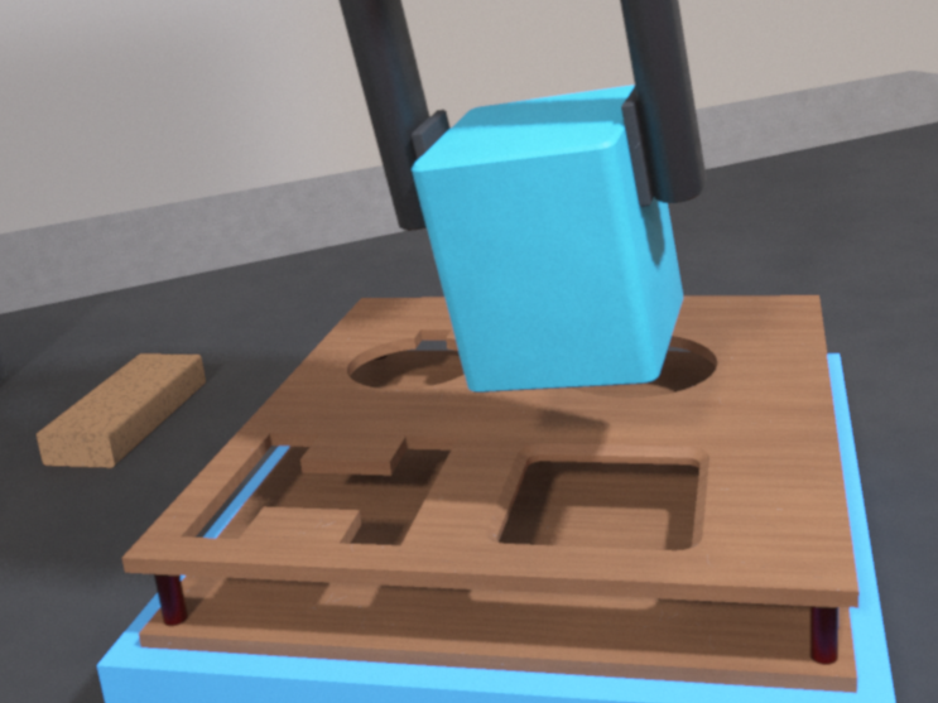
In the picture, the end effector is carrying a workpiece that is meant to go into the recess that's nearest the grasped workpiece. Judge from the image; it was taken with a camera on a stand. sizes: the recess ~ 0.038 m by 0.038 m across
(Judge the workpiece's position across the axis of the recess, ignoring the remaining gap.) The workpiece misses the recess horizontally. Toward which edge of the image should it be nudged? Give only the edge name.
right

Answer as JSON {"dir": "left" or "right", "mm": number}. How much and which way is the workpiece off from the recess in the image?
{"dir": "left", "mm": 2.7}

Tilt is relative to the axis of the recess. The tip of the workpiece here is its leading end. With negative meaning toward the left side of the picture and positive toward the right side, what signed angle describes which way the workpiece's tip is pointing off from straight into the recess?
+7°

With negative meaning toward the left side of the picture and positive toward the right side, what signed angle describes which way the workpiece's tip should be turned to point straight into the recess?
-7°

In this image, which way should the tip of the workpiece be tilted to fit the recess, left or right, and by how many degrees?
Left, 7 degrees

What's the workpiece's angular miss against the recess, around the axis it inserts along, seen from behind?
5 degrees clockwise

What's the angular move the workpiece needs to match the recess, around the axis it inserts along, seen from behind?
5 degrees counterclockwise

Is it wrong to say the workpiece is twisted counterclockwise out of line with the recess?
Yes

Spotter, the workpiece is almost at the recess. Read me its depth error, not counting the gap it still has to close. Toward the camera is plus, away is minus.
-3.0 mm

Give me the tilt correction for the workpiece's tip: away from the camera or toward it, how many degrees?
Toward the camera, 4°

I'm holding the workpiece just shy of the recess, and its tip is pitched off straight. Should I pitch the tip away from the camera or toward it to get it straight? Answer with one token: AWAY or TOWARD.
TOWARD

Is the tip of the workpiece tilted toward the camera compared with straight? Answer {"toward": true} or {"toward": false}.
{"toward": false}
